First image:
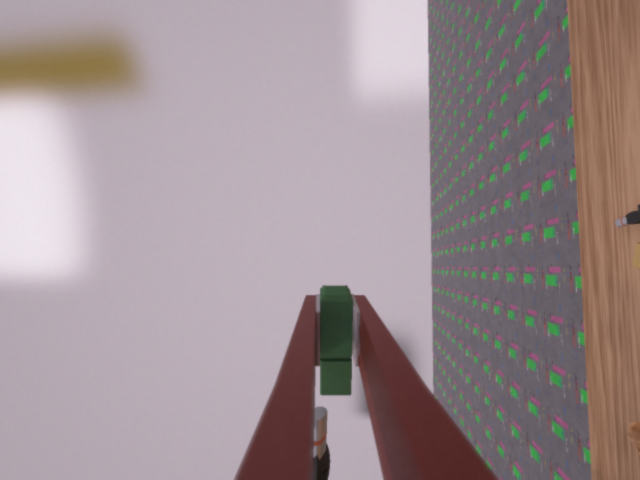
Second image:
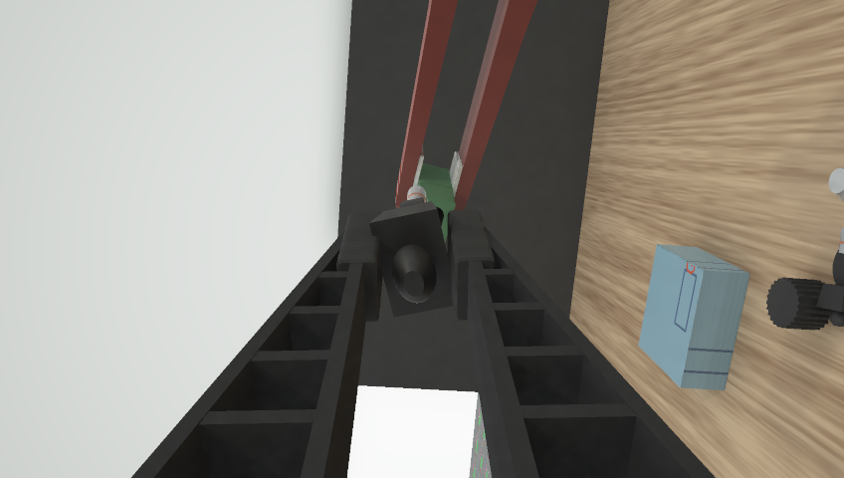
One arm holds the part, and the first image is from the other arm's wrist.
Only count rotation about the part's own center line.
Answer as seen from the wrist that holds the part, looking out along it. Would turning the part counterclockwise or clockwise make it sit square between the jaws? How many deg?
12 degrees clockwise
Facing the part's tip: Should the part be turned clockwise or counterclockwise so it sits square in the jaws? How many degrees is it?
12 degrees counterclockwise
